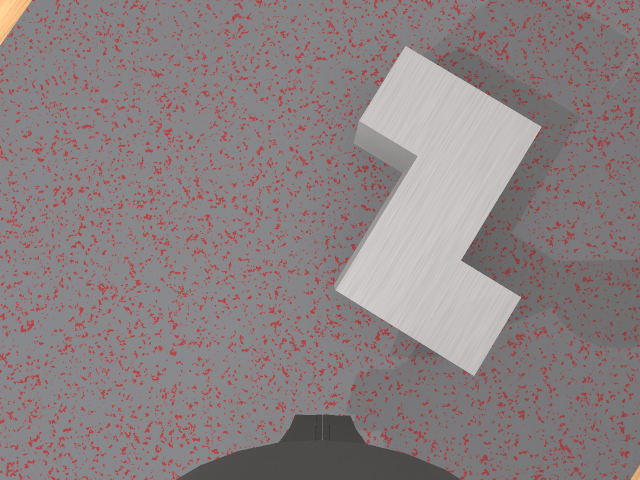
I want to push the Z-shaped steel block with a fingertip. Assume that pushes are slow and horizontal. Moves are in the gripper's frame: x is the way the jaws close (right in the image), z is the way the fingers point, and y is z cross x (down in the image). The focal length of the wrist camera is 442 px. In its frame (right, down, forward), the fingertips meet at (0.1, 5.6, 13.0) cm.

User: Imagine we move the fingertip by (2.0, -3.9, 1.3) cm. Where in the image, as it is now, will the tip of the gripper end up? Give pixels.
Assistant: (392, 291)

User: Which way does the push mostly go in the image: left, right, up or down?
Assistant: up

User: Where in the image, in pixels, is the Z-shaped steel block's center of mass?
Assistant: (429, 212)

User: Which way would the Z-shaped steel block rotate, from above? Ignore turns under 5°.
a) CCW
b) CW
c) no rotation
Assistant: c
